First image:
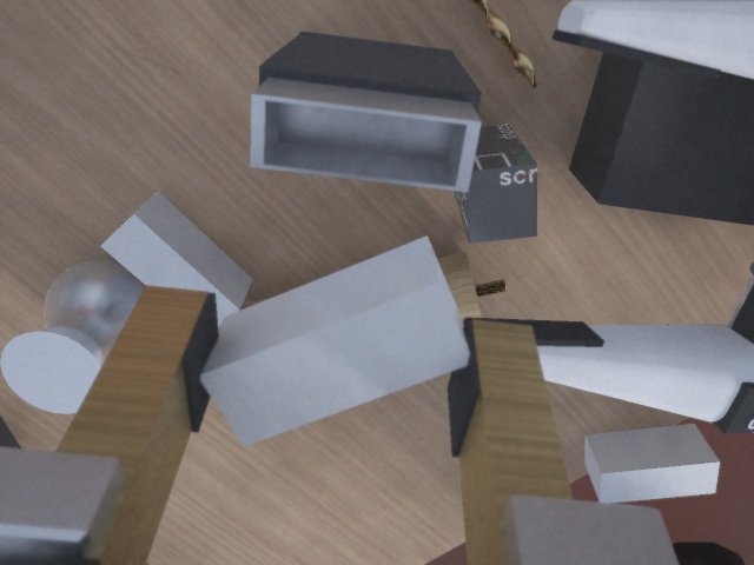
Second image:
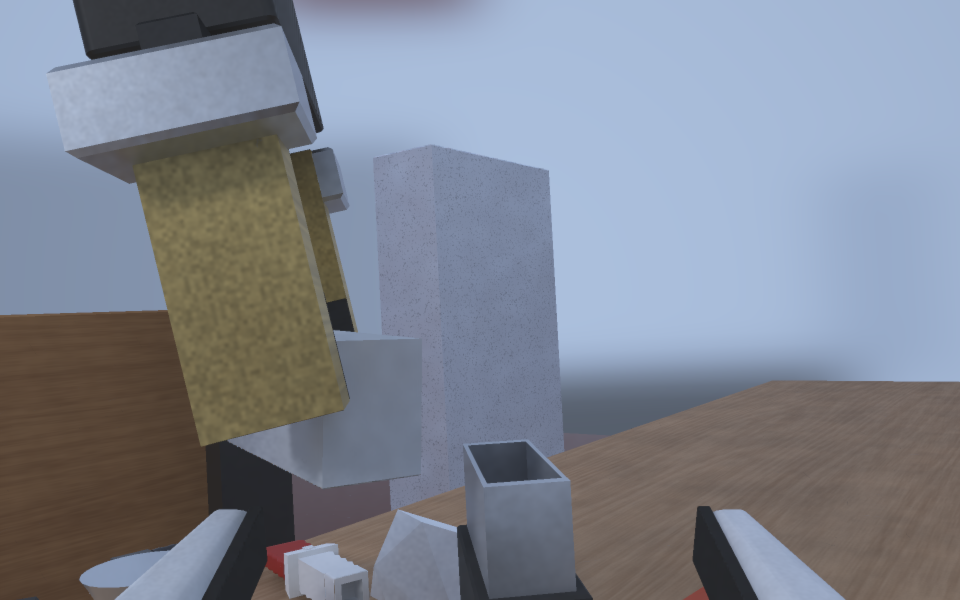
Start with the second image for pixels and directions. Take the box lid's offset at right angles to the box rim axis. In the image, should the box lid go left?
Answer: No
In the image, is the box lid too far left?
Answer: Yes
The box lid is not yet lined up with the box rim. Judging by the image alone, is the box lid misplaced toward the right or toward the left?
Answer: Toward the left
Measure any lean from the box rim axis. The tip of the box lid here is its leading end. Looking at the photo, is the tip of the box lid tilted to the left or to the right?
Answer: To the left.
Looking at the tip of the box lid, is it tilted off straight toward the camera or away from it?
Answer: Away
